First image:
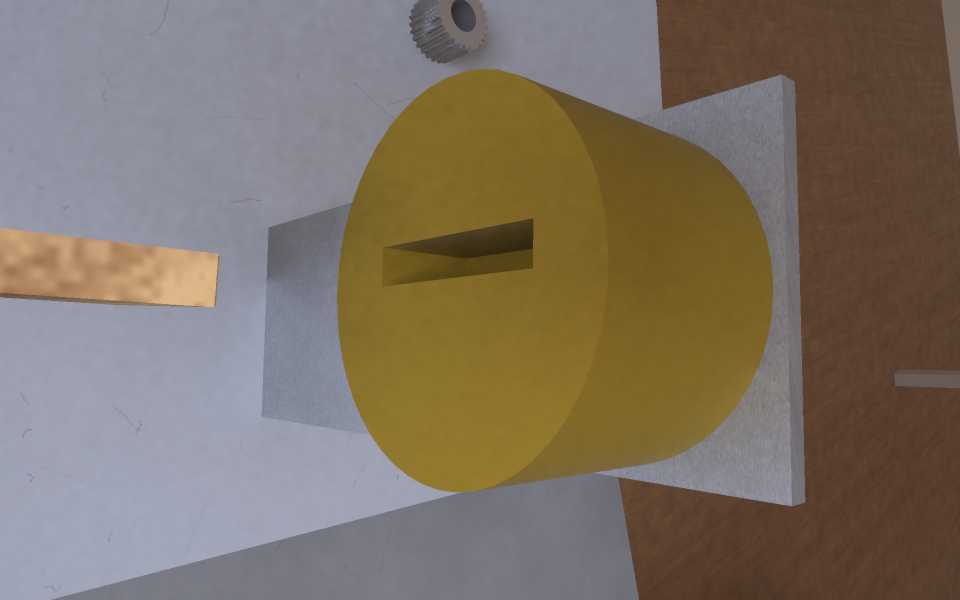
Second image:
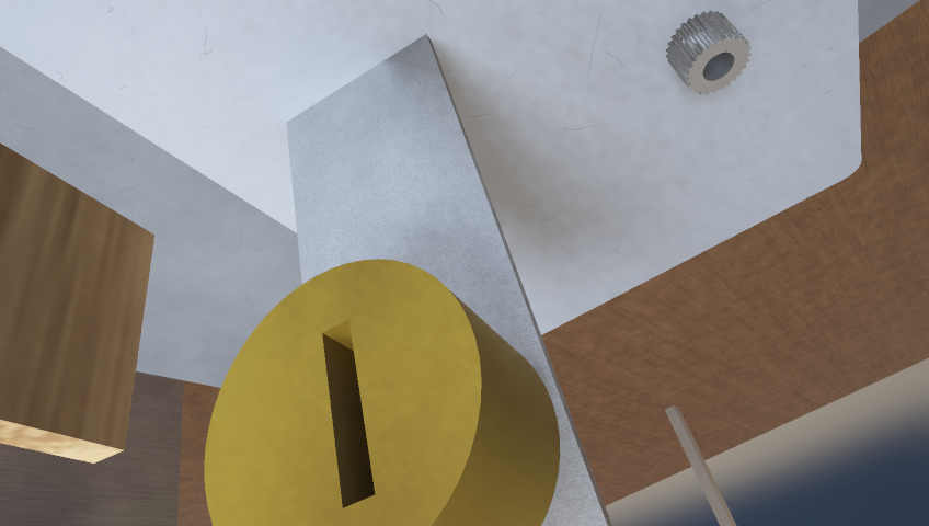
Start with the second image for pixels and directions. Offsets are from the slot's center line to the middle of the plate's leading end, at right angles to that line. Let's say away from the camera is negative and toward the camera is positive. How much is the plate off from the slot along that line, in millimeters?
-6 mm
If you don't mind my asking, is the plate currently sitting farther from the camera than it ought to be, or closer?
farther
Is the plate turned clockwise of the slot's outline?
Yes.
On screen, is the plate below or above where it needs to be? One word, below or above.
below
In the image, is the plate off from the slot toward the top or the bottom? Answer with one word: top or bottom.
bottom
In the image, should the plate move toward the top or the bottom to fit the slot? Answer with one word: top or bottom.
top
